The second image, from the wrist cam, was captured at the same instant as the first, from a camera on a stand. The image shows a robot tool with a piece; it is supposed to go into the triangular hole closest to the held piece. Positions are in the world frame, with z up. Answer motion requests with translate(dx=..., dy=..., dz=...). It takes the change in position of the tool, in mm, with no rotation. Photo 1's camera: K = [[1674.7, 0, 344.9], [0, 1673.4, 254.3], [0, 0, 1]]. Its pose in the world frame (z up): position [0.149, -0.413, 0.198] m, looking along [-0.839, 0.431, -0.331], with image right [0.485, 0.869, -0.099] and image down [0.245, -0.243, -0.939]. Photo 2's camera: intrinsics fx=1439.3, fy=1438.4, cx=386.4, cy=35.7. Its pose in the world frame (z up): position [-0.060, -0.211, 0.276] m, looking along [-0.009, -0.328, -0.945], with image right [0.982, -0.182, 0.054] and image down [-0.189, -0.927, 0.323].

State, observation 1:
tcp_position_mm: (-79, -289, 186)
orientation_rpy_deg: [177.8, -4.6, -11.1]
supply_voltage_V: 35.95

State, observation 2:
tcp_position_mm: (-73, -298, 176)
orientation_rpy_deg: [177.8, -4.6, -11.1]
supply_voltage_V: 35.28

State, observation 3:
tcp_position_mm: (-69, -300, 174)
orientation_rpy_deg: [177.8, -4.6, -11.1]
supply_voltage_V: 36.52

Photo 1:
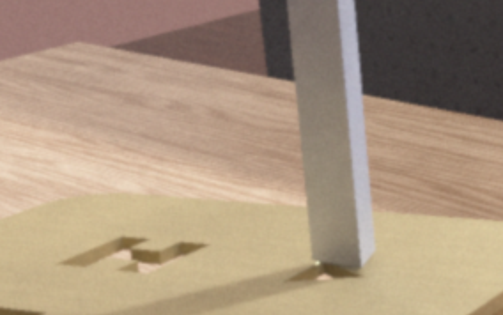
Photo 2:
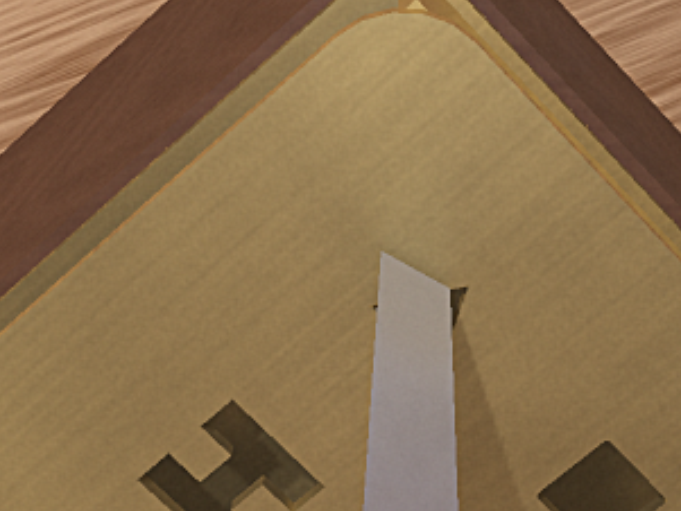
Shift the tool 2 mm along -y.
translate(dx=0, dy=-2, dz=0)

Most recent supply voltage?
36.52 V

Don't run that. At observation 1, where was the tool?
(-79, -289, 186)
